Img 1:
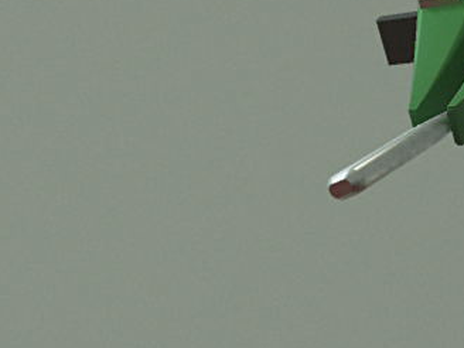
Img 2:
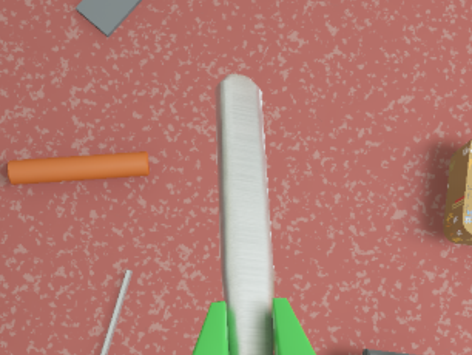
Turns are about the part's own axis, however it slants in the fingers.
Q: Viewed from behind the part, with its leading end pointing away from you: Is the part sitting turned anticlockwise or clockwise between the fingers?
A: clockwise
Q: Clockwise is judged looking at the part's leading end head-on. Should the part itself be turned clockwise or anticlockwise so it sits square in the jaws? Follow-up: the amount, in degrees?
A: 20.0° clockwise
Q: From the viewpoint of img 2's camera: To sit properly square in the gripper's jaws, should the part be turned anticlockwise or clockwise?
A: anticlockwise
